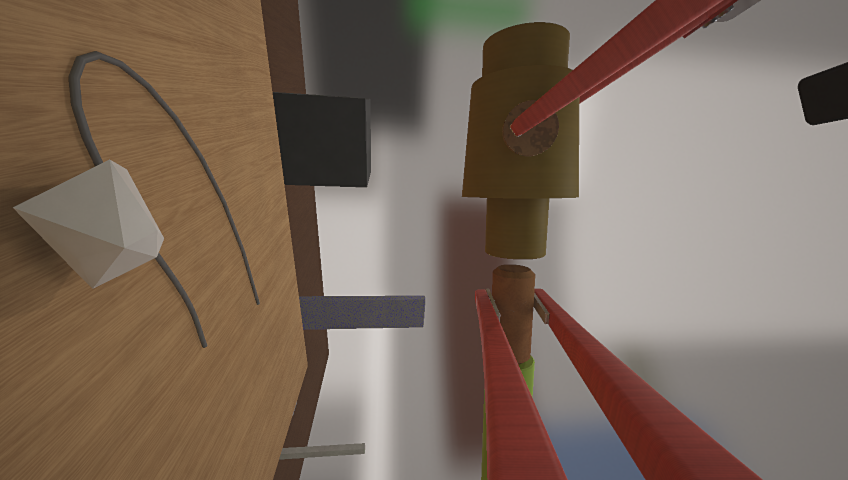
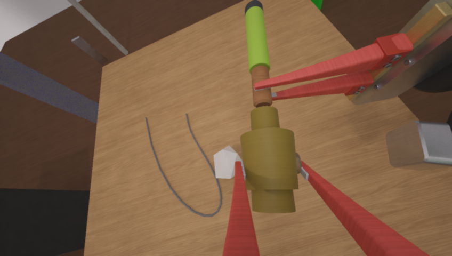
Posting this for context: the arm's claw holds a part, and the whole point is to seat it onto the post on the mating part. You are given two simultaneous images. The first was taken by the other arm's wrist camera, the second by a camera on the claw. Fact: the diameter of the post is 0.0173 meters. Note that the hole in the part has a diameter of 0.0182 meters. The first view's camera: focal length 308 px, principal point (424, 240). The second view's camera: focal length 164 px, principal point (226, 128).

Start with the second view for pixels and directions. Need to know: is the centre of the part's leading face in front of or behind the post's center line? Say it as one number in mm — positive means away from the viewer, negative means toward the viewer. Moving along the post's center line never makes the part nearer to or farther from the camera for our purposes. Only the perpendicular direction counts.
0.0
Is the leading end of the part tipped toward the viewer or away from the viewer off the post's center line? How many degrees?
0°
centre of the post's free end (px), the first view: (513, 268)
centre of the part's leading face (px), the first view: (514, 253)
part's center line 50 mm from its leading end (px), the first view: (520, 127)
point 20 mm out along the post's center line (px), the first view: (516, 220)
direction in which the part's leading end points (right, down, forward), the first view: [0.00, 0.99, 0.17]
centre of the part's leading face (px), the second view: (263, 112)
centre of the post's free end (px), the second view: (263, 105)
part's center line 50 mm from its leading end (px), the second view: (269, 168)
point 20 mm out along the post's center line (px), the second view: (265, 126)
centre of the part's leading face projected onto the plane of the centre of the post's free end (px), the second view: (263, 105)
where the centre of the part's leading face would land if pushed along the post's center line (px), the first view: (513, 268)
